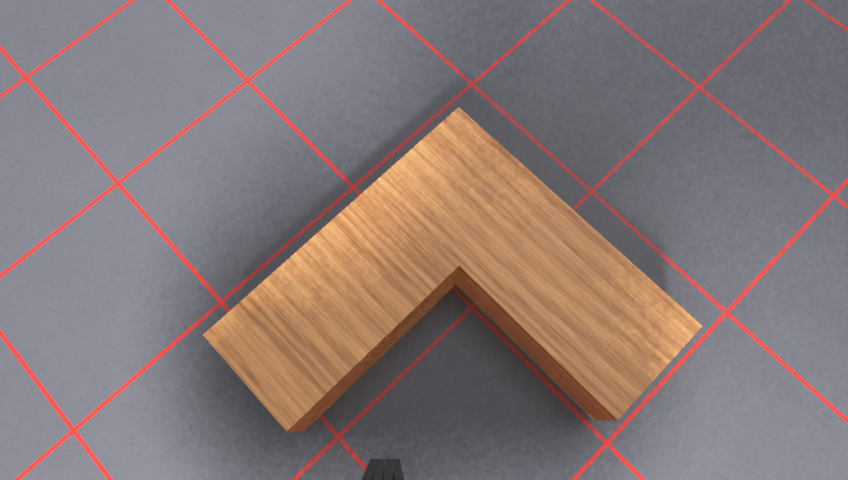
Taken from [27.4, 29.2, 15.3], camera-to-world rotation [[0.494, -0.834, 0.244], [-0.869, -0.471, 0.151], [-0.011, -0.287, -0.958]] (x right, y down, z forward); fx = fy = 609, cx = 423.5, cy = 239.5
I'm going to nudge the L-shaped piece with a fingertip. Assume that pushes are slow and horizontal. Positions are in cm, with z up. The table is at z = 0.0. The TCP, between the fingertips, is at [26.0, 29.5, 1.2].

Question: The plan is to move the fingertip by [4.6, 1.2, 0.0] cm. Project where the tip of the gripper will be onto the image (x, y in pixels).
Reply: [441, 264]

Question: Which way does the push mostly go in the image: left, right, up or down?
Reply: up

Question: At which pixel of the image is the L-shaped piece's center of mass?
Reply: [450, 280]

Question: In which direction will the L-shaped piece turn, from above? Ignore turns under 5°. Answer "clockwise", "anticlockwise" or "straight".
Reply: clockwise
